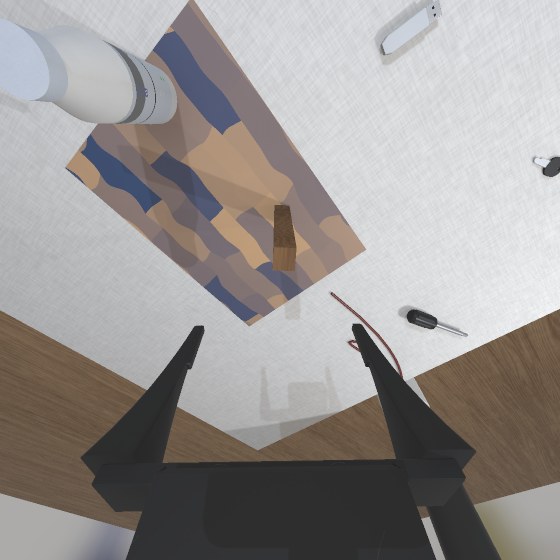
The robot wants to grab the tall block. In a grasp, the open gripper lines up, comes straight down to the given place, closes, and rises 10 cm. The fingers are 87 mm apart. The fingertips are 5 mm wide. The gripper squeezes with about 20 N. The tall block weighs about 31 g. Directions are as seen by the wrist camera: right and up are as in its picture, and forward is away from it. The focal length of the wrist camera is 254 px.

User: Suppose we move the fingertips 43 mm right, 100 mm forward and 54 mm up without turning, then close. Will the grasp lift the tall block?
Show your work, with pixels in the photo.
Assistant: Open fingertips: [278, 253] and [366, 252]
Their height above the table: 90 mm
Way in: a finger hits the tall block at [277, 270].
Answer: No
